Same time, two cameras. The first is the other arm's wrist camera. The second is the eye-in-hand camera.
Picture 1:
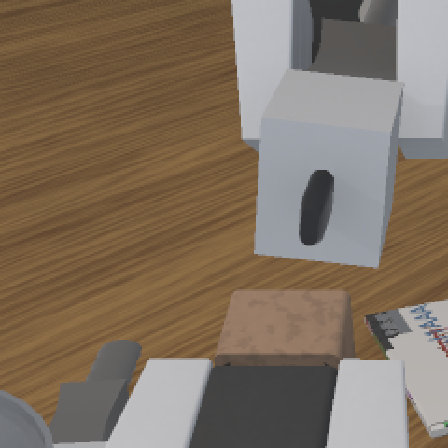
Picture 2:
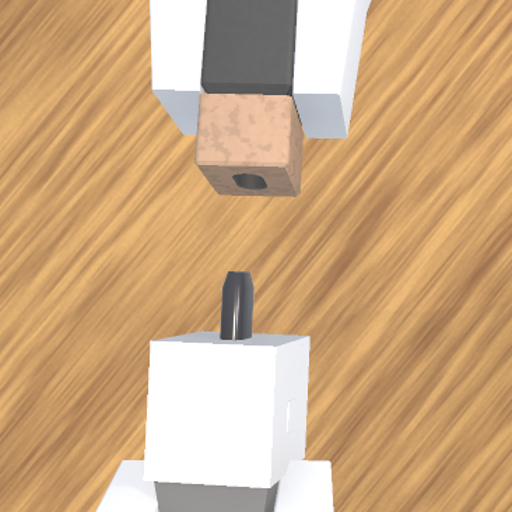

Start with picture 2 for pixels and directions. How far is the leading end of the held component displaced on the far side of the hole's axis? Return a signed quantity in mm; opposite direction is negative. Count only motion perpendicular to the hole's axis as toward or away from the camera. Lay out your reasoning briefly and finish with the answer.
Picture 2: tip at (239, 271), hole at (250, 181)
Picture 1: tip at (309, 227), hole at (297, 344)
Let g be the gap along the axis, d the offset away from picture 2's camera, and s the offset to the right in picture 2
s ≈ -0.6 mm
In picture 2 it looks 10.0 mm out along the axis: 0.96 g + 0.27 d = 10.0
In picture 1 it looks 11.1 mm out along the axis: 0.7 g - 0.66 d - 0.28 s = 11.1
Solving: g = 11.6 mm, d = -4.2 mm
Answer: -4.2
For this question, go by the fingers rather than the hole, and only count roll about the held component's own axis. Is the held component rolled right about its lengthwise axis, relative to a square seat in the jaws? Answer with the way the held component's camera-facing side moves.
no
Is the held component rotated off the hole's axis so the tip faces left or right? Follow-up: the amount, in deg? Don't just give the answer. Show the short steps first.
Tip at (239, 271)
20 mm back along its center line: (230, 453)
If it were straight, that would be at (227, 457)
The difference has a component of 3.1 px right
At about 9.46 px/mm, that's 3.1 / 9.46 = 0.3 mm
Its tail end leans asin(0.3 / 20) = 1° that way, so its tip points left
Answer: 1° left
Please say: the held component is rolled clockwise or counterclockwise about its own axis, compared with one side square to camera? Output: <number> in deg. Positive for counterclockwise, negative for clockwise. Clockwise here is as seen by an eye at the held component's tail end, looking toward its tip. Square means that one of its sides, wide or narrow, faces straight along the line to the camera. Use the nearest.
17
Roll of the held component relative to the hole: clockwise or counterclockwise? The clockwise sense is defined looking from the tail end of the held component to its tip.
counterclockwise
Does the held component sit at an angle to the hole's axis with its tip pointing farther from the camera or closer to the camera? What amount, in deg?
11° closer
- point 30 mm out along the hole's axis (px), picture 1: (336, 156)
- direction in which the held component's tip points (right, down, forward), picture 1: [-0.01, 0.36, -0.93]
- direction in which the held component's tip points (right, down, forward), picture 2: [0.04, -1.00, 0.05]
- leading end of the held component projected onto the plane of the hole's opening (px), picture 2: (245, 171)
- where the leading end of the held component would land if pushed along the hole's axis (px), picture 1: (291, 308)
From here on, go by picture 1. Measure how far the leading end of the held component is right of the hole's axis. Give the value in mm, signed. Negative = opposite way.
-1.2
